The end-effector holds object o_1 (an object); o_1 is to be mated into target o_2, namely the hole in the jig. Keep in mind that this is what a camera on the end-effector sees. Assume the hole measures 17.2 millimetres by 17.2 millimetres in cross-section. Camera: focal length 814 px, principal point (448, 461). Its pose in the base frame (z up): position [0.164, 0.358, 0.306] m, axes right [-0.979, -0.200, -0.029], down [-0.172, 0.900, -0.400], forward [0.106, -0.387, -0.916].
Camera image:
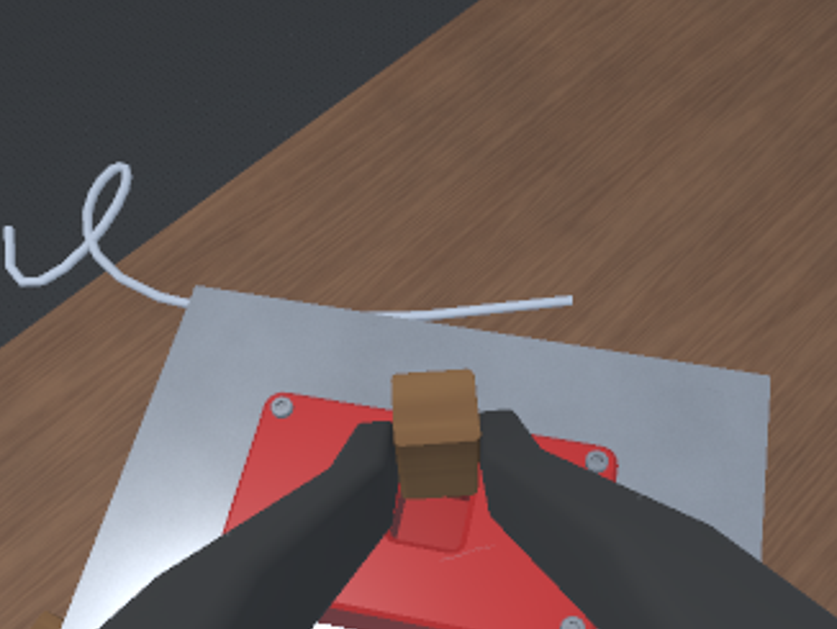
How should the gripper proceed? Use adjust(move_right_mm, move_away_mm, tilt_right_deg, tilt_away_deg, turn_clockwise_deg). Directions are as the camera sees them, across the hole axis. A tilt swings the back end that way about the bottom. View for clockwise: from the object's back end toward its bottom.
adjust(-2.7, 1.1, -2, -4, 16)
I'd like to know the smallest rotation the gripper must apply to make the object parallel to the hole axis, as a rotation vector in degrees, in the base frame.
[-5, 0, 0]
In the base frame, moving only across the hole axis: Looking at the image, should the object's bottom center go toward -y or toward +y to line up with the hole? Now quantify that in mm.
-y, 0.2 mm
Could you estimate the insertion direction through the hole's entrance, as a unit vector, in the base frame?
[0.00, 0.00, -1.00]
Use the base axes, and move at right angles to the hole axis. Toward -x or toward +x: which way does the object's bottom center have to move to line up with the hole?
+x
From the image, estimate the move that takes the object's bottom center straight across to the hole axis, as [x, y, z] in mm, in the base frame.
[3.0, -0.2, 0.0]
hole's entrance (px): (430, 508)
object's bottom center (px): (437, 463)
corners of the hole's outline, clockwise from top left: (404, 470), (472, 482), (458, 548), (388, 535)
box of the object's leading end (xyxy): [398, 428, 478, 500]
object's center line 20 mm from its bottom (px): (435, 414)
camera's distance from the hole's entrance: 19.8 cm
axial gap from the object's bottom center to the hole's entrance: 29.2 mm
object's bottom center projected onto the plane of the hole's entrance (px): (442, 511)
